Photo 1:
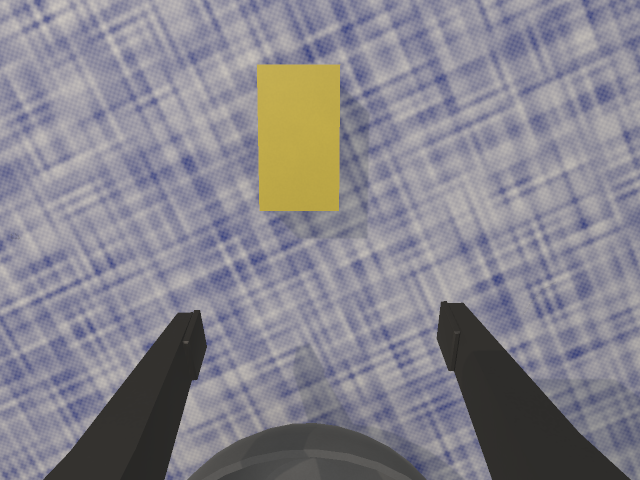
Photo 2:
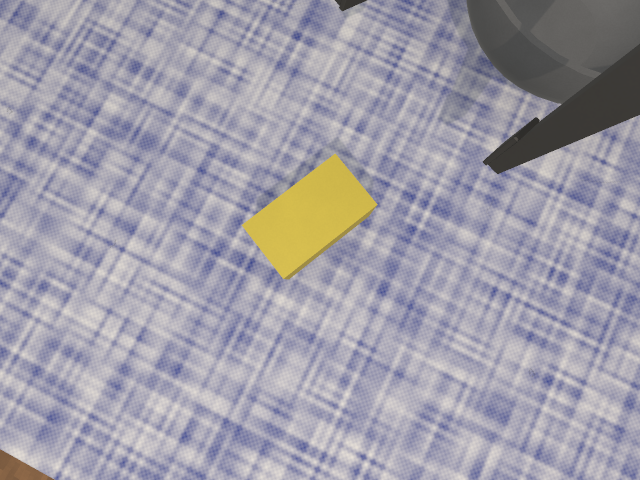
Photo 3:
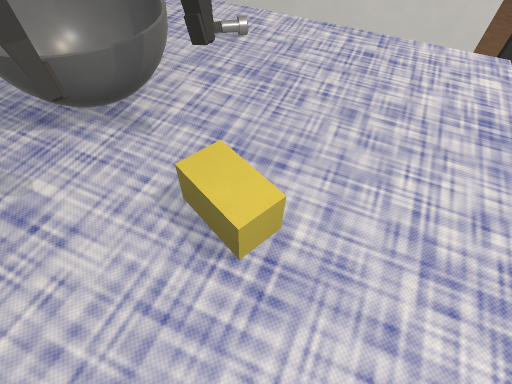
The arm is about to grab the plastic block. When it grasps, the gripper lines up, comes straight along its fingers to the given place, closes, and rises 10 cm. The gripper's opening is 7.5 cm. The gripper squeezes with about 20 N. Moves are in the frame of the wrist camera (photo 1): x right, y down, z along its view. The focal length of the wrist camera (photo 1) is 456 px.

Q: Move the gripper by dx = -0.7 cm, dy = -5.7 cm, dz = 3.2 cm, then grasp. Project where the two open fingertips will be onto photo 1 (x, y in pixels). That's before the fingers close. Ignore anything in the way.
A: [206, 165] and [398, 159]

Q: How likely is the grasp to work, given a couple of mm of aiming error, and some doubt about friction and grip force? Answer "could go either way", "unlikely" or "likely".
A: could go either way
